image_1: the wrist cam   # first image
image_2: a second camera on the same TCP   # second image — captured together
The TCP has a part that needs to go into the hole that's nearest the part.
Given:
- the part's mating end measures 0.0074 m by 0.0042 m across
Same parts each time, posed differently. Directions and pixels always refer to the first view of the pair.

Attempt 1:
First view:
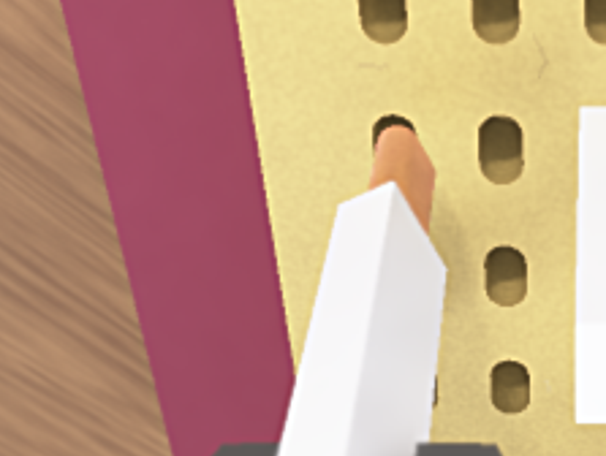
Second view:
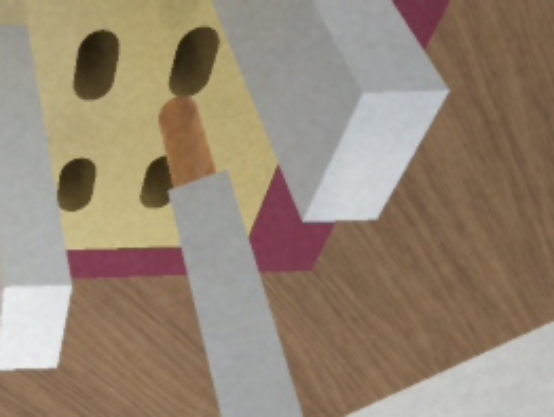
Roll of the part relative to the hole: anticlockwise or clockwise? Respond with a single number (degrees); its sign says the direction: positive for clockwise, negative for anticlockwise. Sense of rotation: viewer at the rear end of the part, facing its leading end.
-24

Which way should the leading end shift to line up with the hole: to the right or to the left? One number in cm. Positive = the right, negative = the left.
-0.13
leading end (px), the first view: (407, 157)

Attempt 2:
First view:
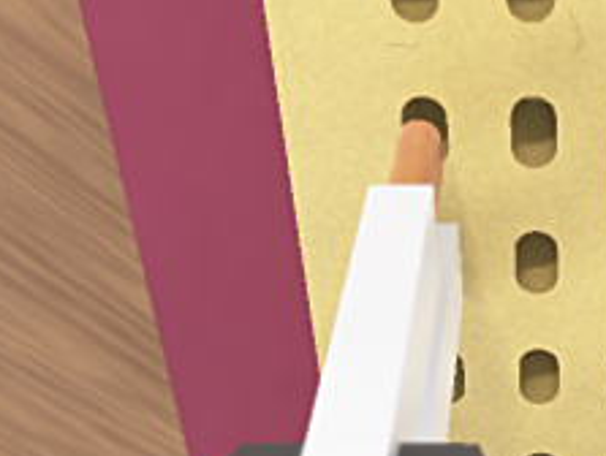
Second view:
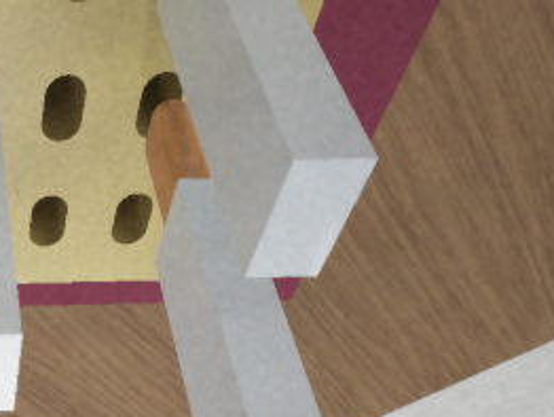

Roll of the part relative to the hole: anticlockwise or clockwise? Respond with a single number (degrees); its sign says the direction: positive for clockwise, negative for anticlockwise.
0

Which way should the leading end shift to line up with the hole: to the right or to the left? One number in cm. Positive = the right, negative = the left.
0.00
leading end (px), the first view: (421, 153)
